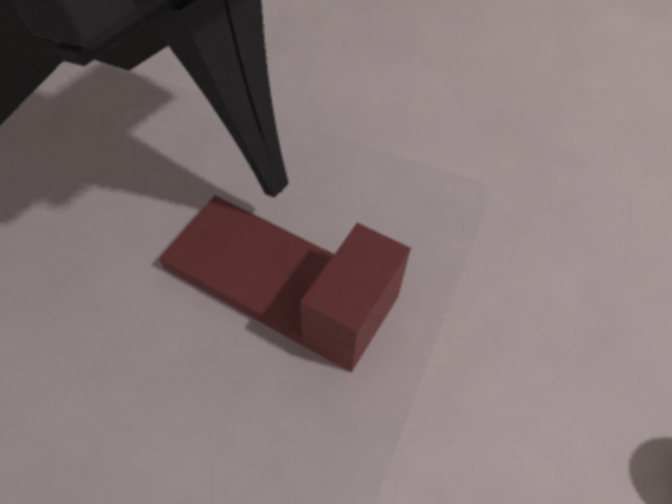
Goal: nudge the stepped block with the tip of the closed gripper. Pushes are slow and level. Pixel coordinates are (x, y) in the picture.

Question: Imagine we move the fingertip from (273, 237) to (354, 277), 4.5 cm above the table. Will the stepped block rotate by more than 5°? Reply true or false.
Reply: false
